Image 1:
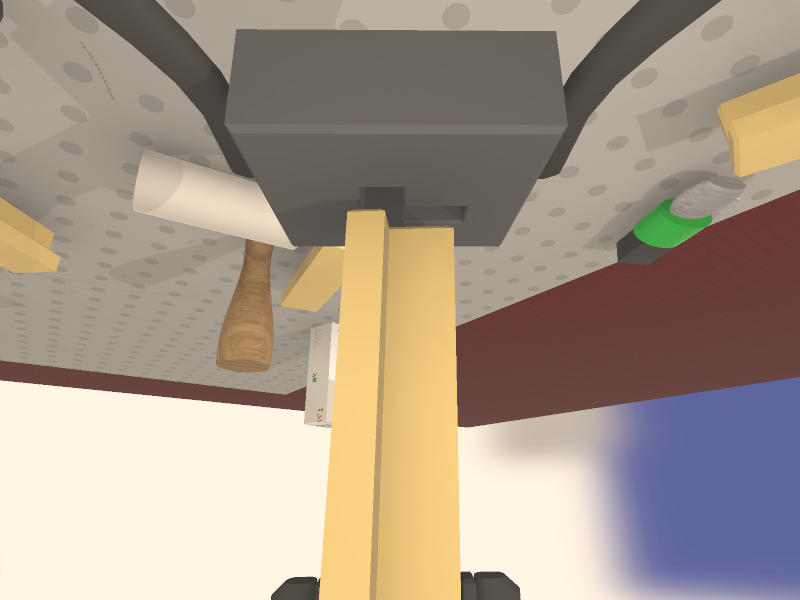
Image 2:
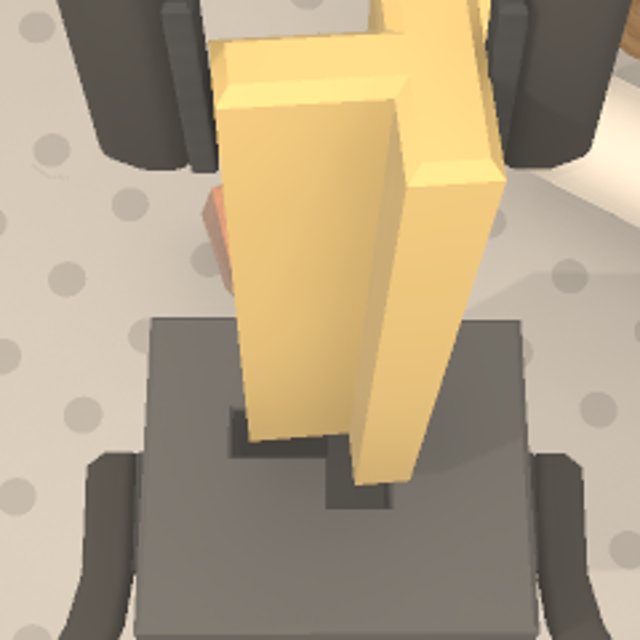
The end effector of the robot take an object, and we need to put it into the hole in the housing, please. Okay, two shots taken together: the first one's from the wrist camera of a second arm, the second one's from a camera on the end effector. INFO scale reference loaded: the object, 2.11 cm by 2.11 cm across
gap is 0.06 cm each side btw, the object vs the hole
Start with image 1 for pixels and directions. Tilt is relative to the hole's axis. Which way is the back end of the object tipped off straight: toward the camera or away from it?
The back end is tipped toward the camera.
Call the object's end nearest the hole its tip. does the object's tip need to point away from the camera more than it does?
no
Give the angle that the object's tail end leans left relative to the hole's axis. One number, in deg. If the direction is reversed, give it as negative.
1.3
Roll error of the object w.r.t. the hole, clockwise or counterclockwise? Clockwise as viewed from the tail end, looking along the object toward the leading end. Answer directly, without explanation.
counterclockwise
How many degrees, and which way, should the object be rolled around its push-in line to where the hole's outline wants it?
5.9° clockwise.
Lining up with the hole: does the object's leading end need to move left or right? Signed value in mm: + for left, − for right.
-1.9
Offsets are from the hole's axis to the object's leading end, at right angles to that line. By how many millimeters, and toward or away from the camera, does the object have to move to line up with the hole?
0.7 mm toward the camera.
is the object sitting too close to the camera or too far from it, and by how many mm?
too far from the camera, 0.7 mm
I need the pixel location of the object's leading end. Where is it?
[404, 230]
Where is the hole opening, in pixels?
[413, 214]
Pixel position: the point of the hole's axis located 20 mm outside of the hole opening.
[414, 302]
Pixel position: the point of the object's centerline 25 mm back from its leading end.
[402, 341]
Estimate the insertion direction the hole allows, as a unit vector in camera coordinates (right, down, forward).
[0.00, -0.96, 0.28]
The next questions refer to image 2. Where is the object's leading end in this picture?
[324, 417]
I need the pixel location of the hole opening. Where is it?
[311, 432]
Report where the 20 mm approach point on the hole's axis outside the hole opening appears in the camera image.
[309, 369]
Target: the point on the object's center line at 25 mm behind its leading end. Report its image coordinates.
[329, 345]
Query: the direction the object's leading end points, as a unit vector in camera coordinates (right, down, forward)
[-0.07, 0.27, 0.96]
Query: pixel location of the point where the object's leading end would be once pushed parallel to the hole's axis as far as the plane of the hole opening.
[324, 427]
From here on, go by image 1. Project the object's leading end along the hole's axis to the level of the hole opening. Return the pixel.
[404, 216]
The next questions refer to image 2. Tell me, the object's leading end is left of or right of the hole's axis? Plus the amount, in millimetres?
1.9 mm right
